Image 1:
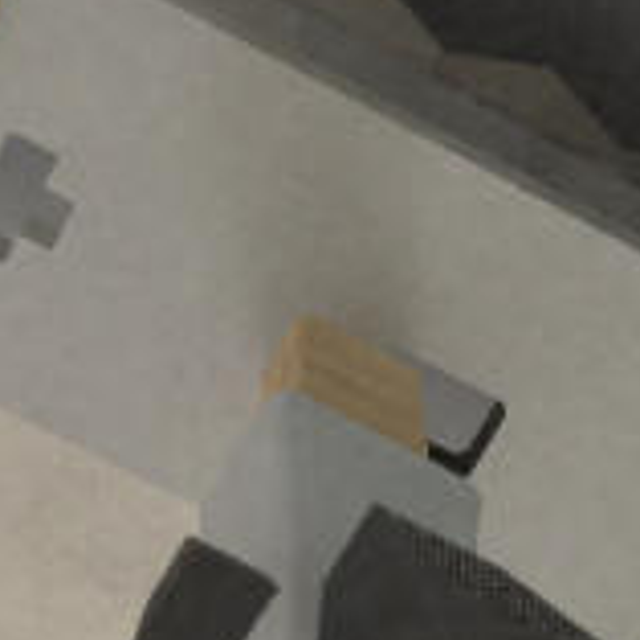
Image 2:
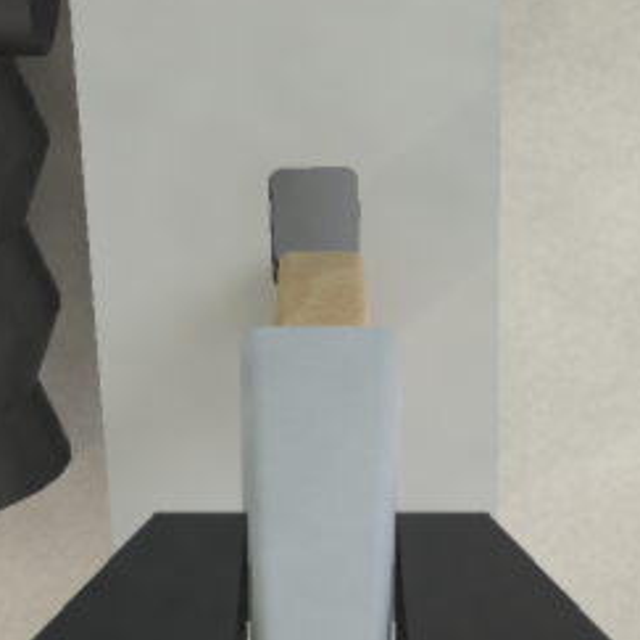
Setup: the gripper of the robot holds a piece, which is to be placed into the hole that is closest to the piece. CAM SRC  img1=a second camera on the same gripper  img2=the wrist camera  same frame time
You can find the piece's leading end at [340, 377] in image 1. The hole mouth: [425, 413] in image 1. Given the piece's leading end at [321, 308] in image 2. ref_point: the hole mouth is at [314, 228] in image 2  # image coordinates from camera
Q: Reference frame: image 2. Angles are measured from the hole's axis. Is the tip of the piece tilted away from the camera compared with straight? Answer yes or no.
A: yes

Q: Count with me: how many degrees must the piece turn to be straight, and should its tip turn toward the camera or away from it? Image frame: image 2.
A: 2.4 degrees, toward the camera.

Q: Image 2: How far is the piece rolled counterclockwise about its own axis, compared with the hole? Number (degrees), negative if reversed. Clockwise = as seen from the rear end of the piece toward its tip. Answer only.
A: -1.7

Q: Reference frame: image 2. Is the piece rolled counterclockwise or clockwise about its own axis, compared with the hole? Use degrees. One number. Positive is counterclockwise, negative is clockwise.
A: -1.7

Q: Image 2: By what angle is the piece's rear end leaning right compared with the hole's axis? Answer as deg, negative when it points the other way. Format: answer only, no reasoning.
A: 0.3

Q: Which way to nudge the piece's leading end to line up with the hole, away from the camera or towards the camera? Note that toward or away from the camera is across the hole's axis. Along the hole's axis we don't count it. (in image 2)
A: Towards

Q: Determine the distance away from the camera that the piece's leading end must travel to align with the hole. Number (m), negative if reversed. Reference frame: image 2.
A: -0.0055

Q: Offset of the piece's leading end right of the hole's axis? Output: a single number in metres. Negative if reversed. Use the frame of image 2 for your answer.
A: 0.0005

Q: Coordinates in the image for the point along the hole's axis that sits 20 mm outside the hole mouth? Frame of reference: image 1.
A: [428, 583]

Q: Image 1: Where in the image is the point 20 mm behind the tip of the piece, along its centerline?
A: [339, 550]

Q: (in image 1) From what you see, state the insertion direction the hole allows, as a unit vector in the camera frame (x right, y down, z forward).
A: [0.03, -0.24, 0.97]

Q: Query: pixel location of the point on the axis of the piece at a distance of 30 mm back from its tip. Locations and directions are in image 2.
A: [321, 572]

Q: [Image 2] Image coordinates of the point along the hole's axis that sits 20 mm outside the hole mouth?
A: [311, 383]

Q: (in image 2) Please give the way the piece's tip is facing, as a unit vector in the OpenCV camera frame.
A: [0.00, -0.26, 0.96]

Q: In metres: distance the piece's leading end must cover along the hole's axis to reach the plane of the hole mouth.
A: 0.0003 m

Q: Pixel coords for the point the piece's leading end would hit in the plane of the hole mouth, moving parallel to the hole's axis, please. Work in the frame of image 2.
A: [321, 305]

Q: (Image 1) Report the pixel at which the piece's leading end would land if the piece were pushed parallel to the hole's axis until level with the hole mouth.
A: [341, 375]

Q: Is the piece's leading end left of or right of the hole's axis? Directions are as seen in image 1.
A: Left

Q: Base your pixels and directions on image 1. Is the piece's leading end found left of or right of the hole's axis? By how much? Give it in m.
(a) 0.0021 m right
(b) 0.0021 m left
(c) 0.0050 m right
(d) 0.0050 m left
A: d
